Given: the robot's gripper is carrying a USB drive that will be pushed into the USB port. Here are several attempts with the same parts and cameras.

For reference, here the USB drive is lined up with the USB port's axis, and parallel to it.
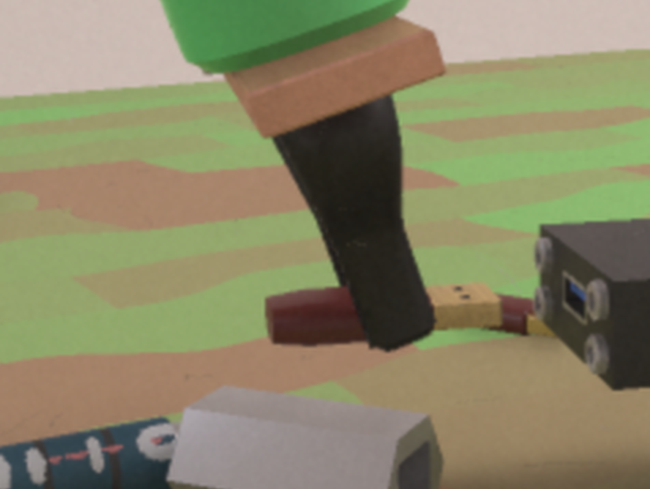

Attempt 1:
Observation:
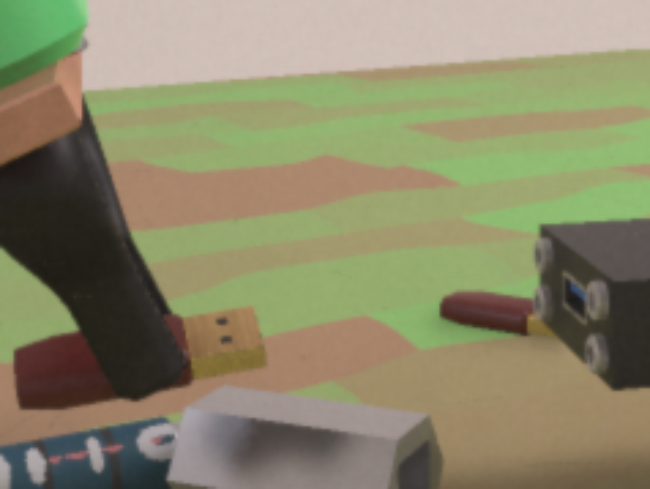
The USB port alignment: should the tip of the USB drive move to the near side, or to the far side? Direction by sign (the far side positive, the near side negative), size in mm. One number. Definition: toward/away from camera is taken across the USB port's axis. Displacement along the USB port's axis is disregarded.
-1

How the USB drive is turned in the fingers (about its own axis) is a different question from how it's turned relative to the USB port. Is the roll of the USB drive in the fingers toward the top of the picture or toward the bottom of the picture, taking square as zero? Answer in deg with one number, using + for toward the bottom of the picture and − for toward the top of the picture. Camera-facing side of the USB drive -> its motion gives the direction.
+17

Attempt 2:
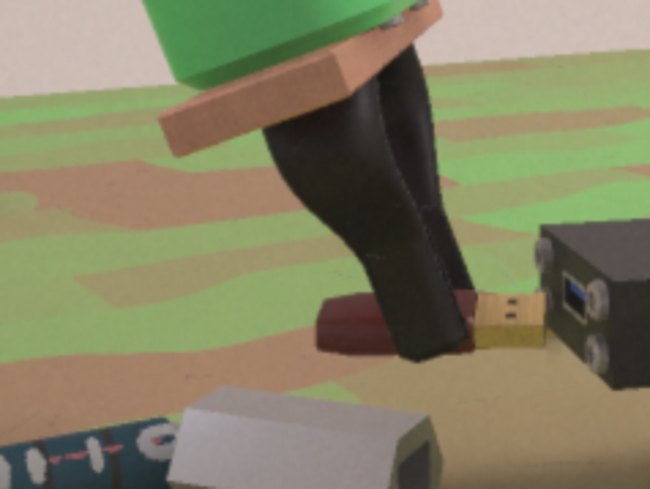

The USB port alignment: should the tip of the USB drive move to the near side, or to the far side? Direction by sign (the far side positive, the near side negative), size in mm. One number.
+7

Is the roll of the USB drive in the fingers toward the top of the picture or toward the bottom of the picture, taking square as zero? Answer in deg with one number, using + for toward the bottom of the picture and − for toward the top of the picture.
+10

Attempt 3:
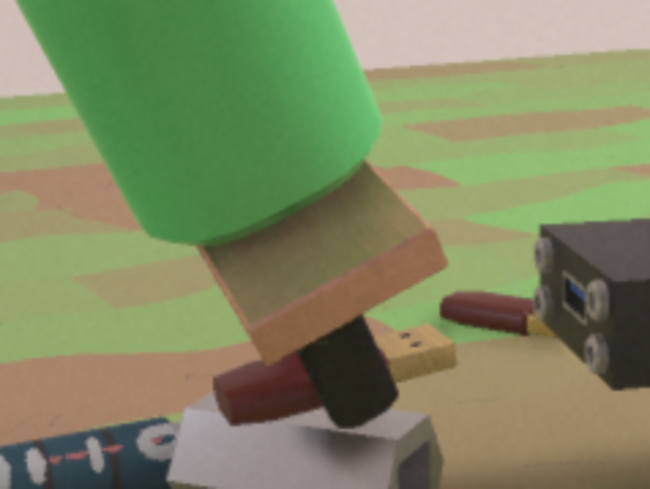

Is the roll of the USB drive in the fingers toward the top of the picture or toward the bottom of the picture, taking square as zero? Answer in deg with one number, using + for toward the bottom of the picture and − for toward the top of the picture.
-12
